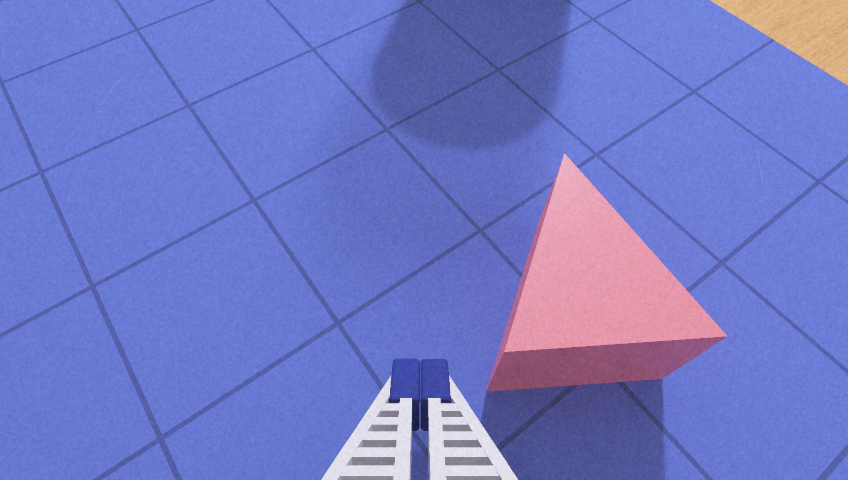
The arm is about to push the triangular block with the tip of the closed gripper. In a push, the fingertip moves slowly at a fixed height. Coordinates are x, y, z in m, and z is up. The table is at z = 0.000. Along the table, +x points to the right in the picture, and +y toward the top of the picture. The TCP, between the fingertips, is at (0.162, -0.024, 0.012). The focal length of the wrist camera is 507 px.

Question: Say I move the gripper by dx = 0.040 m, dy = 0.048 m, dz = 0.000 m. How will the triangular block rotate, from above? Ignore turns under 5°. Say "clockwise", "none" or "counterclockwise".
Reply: clockwise
